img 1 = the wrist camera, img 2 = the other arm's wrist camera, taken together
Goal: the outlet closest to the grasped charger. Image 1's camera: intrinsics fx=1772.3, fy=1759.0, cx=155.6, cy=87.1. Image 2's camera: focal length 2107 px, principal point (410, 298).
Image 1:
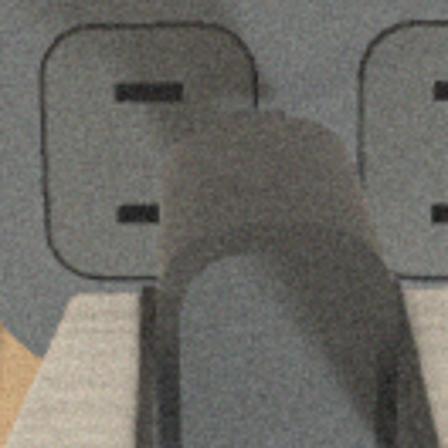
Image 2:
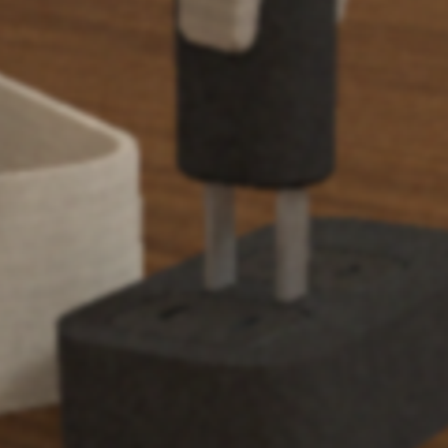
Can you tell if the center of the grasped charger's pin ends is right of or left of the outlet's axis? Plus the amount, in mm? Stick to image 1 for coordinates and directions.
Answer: Right, 10 mm
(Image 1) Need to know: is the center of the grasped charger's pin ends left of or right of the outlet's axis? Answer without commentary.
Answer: Right
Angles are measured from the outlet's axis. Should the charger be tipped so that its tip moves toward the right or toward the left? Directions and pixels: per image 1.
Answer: Its tip should move toward the right.
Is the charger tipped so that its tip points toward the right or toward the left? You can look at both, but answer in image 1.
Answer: Its tip points toward the left.
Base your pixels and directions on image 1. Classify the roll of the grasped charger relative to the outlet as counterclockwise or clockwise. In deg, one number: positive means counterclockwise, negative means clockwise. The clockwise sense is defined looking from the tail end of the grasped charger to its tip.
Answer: 0
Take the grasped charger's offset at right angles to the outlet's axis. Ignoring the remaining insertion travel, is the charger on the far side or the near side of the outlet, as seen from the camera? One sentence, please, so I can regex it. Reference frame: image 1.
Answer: It is on the far side.
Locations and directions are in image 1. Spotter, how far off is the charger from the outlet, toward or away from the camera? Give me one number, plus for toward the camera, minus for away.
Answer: -1 mm
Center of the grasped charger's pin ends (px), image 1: (251, 177)
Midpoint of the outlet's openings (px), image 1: (149, 154)
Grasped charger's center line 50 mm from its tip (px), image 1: (277, 382)
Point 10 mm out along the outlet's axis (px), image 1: (143, 183)
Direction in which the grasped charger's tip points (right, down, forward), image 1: [0.01, -0.24, 0.97]
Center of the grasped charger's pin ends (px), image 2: (255, 293)
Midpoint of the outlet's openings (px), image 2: (208, 318)
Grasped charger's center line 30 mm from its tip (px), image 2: (256, 96)
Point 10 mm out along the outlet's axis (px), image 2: (206, 253)
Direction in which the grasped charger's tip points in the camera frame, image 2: [-0.02, 0.97, 0.25]
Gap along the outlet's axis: 1 mm
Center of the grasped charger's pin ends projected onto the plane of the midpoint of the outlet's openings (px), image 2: (255, 302)
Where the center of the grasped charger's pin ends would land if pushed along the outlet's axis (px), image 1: (251, 173)
